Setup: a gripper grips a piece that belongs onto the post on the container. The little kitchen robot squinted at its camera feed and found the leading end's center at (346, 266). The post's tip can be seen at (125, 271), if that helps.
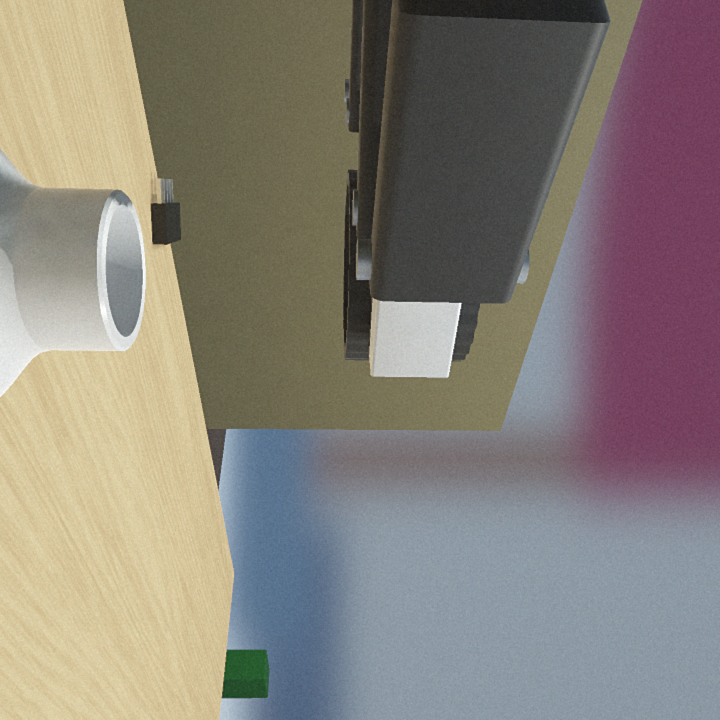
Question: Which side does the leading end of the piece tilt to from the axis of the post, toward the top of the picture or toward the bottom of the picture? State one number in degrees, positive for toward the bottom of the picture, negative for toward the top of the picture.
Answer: 0
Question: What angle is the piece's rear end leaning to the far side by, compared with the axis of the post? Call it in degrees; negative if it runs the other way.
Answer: 0
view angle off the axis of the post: 74 degrees
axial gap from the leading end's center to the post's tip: 37.4 mm
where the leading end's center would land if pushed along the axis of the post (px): (124, 261)
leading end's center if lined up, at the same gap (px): (345, 276)
